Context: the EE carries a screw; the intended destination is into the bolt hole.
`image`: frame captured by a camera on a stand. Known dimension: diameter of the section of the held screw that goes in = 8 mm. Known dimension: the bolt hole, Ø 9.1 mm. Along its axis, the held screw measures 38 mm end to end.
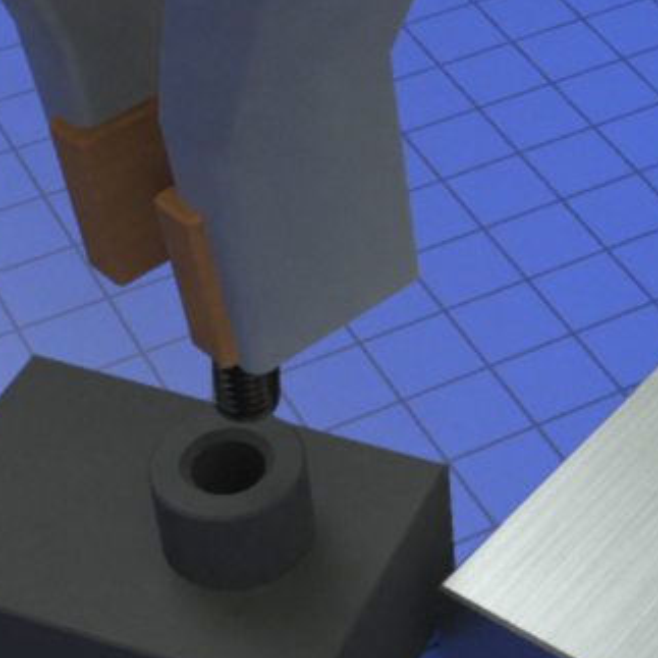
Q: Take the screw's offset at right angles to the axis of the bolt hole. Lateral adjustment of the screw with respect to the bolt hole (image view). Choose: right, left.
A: Left
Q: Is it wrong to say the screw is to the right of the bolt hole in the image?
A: No
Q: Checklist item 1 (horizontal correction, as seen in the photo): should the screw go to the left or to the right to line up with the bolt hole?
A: Left
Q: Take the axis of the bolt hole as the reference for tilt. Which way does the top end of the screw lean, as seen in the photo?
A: Right
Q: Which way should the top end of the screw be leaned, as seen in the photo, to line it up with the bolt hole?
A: Left
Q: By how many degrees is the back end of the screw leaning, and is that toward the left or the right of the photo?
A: 5.2°, toward the right.
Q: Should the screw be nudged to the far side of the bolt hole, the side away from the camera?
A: Yes
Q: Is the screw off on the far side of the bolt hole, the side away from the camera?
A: No
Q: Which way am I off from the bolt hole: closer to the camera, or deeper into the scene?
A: Closer to the camera.
